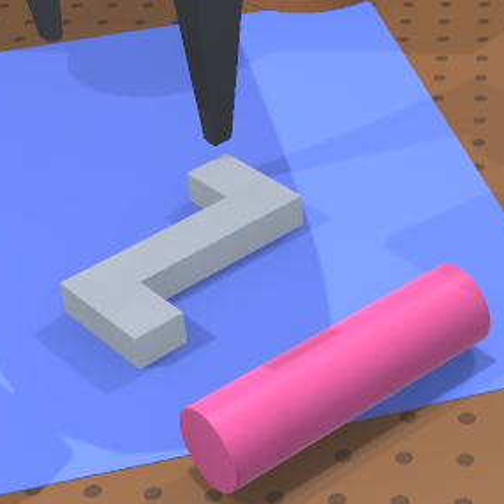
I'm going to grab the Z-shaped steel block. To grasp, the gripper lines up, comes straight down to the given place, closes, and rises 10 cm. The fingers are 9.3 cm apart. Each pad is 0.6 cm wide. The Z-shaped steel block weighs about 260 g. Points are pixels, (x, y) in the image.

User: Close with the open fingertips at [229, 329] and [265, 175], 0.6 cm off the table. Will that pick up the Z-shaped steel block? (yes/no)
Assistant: no
